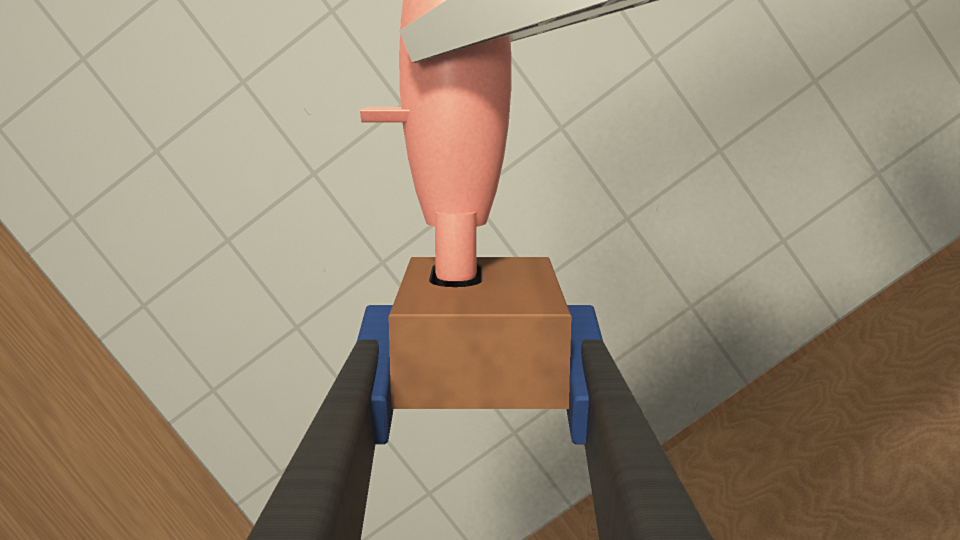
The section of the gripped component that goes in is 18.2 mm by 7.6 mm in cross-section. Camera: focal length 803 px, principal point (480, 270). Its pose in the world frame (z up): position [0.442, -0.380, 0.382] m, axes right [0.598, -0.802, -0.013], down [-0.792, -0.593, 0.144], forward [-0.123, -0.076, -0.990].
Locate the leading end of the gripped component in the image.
(456, 269)
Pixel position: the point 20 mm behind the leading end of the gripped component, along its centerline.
(456, 165)
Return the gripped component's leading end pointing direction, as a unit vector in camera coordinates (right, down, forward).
[0.00, 0.97, 0.24]
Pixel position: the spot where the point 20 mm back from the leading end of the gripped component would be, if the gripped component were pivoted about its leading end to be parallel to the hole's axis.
(456, 165)
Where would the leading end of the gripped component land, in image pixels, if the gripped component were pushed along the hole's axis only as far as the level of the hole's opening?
(456, 272)
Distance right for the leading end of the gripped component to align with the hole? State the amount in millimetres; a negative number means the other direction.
0
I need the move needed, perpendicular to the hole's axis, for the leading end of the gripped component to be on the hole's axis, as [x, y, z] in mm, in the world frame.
[-0.1, 0.0, 0.6]
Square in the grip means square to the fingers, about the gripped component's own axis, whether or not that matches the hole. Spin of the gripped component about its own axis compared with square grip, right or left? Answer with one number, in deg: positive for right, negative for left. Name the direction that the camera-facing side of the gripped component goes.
3
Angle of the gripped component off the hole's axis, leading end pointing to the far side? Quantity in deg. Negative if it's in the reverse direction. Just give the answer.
0
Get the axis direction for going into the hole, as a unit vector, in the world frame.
[-0.80, -0.59, -0.09]
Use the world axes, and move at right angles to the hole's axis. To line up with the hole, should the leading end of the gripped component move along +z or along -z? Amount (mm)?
1 mm +z
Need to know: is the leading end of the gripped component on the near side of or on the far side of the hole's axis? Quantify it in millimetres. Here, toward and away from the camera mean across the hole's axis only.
1 mm to the far side
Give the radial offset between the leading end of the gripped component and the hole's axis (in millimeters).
1
